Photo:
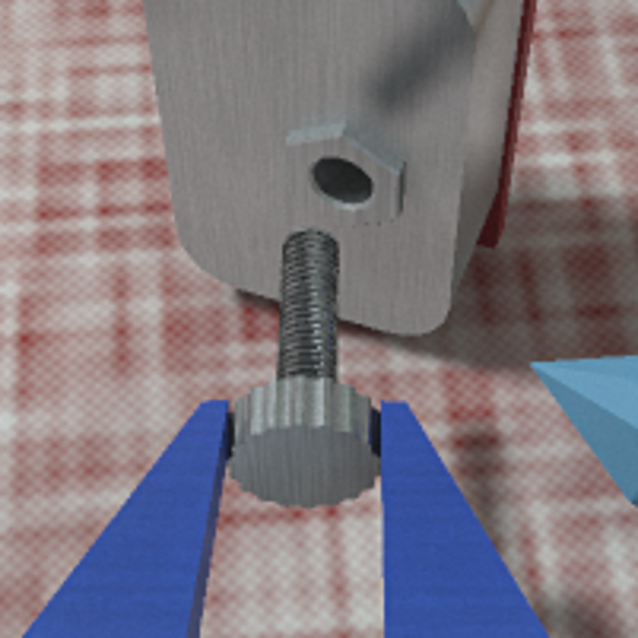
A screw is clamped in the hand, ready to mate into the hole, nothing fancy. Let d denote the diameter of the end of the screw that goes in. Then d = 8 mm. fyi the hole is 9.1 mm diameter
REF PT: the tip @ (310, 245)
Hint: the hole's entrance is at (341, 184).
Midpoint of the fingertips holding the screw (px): (305, 416)
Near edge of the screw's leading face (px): (318, 227)
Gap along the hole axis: 12 mm
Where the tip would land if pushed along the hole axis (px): (340, 183)
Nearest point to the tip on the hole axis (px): (311, 245)
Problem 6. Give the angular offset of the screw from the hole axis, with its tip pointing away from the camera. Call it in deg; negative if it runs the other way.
+8
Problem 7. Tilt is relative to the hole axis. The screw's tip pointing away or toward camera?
away
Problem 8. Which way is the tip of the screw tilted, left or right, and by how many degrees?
Left, 18 degrees
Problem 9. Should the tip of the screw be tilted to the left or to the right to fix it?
The tip should be tilted to the right.
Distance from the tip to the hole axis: 0 mm
